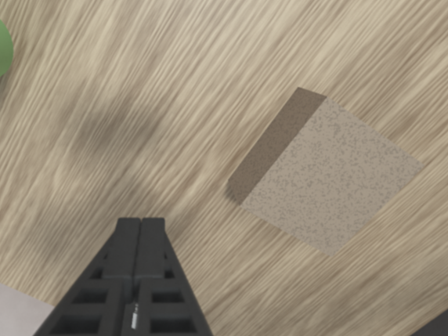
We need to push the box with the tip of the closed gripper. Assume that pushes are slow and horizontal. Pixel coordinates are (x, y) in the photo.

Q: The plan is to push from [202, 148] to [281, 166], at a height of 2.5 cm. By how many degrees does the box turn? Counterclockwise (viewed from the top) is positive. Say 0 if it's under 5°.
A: 0
